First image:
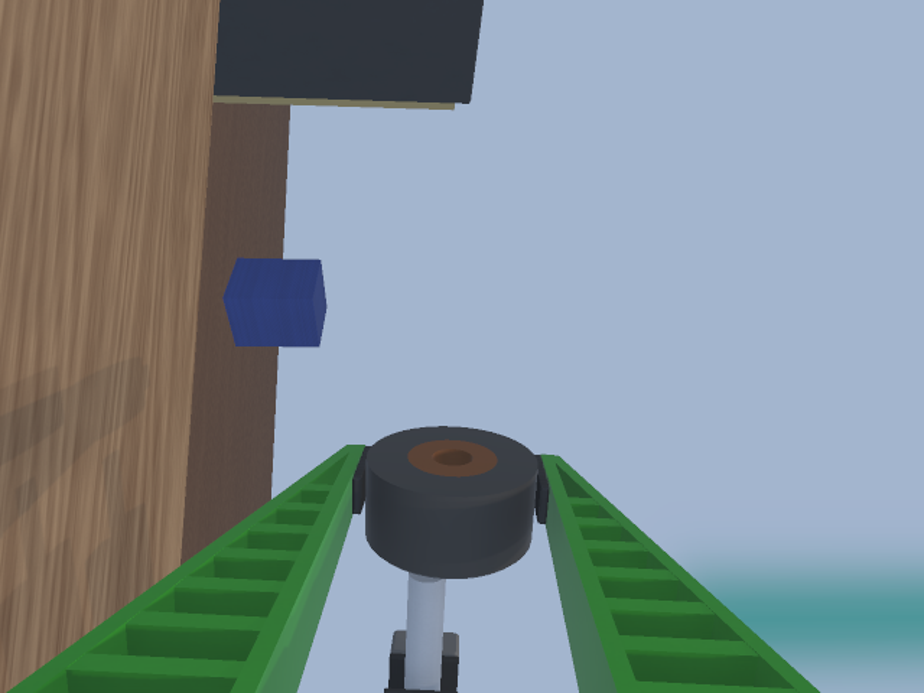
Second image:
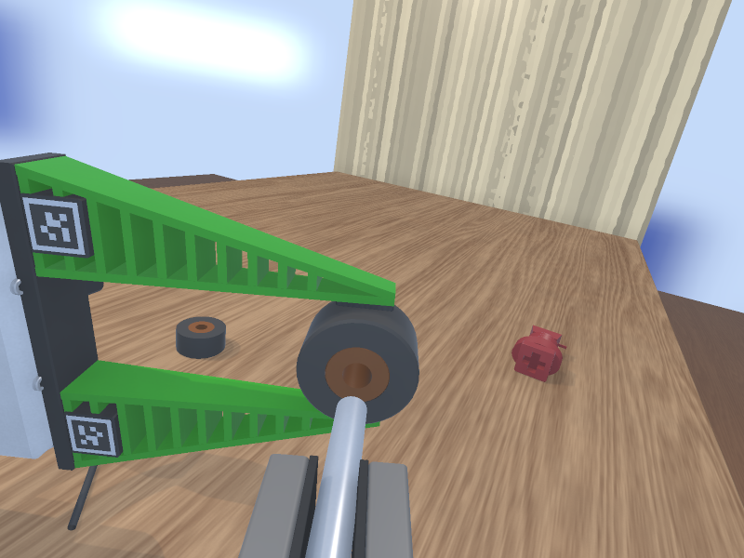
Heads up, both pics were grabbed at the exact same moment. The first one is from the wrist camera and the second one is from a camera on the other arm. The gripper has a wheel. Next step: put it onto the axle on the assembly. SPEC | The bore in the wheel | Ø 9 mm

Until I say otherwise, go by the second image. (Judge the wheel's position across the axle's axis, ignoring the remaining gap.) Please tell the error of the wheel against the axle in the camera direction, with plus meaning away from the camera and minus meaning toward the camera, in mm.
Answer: -4.4 mm
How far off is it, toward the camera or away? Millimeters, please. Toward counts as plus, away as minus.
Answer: +4.4 mm
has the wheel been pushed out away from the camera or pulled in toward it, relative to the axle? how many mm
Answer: pulled in toward the camera, 4.4 mm
